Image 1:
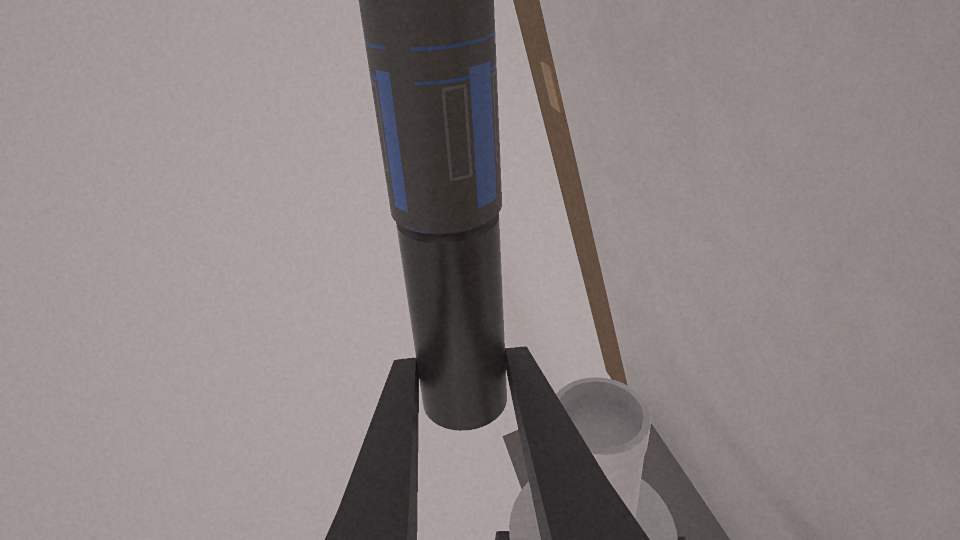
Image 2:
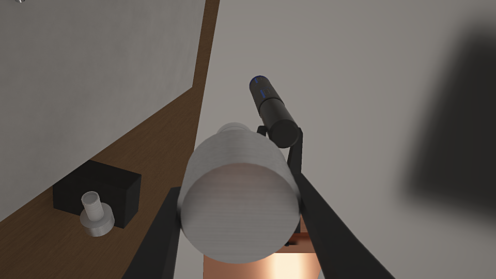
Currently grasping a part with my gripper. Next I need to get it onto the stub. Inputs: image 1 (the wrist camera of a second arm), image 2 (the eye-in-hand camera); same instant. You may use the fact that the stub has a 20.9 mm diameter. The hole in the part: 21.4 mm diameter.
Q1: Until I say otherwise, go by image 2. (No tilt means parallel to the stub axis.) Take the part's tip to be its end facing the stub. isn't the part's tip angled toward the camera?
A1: no
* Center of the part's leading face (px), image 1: [599, 412]
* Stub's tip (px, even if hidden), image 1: [465, 404]
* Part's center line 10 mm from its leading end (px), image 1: [597, 438]
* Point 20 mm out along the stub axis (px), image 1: [470, 458]
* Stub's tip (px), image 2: [284, 135]
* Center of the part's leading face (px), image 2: [234, 140]
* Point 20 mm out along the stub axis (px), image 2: [291, 148]
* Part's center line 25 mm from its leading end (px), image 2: [235, 156]
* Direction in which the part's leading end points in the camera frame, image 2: [-0.07, -0.35, 0.94]
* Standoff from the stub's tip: 4.1 mm
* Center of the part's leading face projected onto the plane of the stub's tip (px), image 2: [234, 138]
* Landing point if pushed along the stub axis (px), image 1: [600, 400]
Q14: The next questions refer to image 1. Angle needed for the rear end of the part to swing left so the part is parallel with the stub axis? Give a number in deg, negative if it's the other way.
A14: 1
